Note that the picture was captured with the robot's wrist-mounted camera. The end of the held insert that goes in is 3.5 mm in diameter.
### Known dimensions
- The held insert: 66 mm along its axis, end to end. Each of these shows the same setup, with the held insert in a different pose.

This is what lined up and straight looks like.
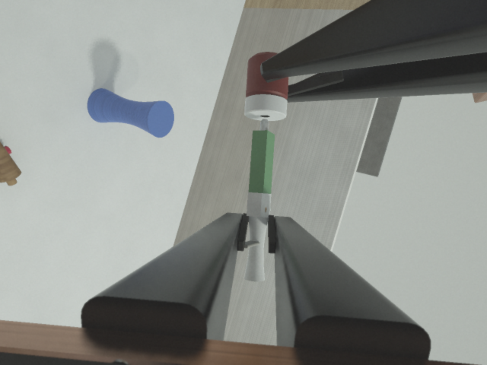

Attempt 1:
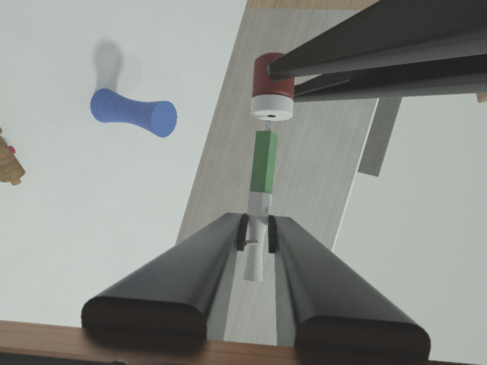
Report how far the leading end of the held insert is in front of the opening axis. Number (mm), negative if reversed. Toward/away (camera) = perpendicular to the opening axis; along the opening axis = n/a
-0.5
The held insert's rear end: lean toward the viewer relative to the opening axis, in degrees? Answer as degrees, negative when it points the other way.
3
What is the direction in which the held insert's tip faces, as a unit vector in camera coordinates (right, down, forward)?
[0.11, -0.99, 0.08]
